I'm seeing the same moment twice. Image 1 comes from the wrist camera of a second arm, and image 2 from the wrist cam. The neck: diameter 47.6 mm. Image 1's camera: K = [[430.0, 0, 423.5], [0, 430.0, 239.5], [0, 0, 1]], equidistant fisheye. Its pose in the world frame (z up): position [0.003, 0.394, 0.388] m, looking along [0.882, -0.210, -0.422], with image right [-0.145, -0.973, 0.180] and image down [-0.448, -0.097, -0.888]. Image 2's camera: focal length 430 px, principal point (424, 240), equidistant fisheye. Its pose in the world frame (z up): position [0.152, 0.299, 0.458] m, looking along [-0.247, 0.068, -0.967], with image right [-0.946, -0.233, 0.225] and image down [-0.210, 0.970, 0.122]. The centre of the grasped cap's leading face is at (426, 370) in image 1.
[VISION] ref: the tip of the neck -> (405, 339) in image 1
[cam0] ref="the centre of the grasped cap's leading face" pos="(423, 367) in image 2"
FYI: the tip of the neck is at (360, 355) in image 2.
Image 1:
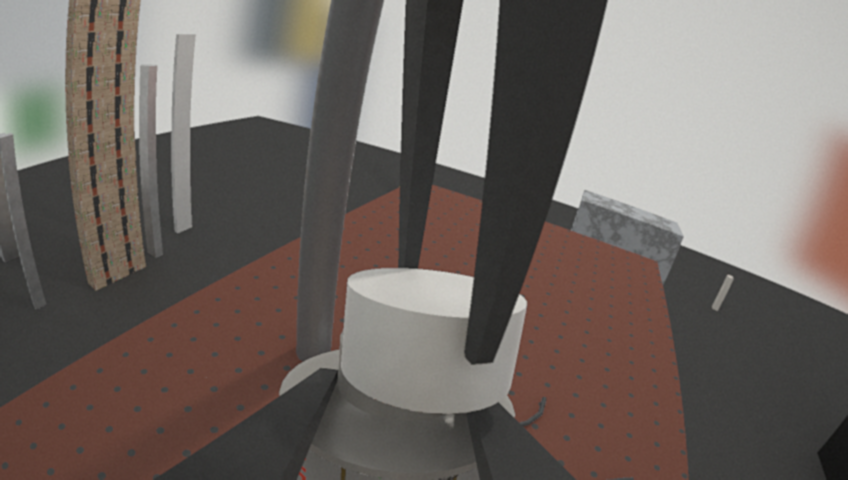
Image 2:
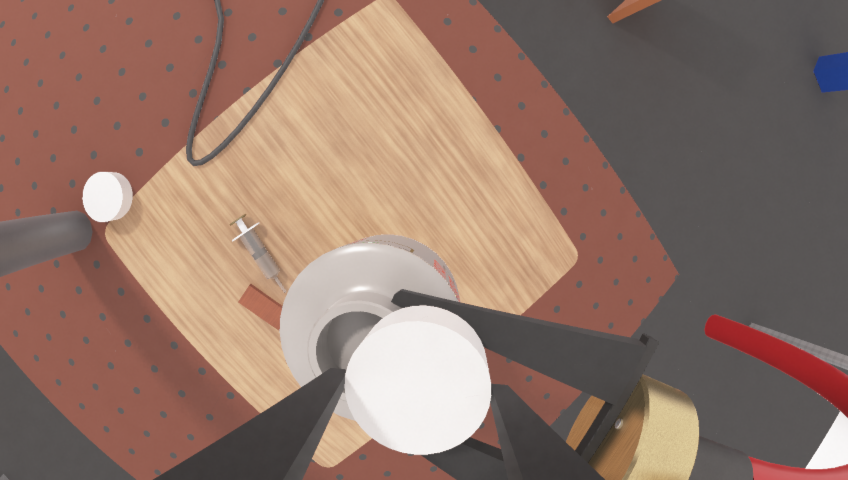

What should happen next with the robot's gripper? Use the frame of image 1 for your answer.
Swing the grasped cap's tail end 3 deg nearer to the camera, pivoting on its leading end. Shift the grasped cap 0.8 cm to the left and 2.5 cm further from the camera. Then push it straight on.
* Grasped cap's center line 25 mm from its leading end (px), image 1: (437, 294)
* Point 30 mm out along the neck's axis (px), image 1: (415, 260)
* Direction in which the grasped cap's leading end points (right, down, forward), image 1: [-0.12, 0.98, 0.13]
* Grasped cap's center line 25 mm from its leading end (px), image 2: (417, 390)
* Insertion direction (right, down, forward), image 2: [0.04, -0.07, 1.00]
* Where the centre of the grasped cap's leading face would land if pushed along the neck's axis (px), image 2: (423, 366)
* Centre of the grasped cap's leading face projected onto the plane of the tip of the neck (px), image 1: (425, 374)
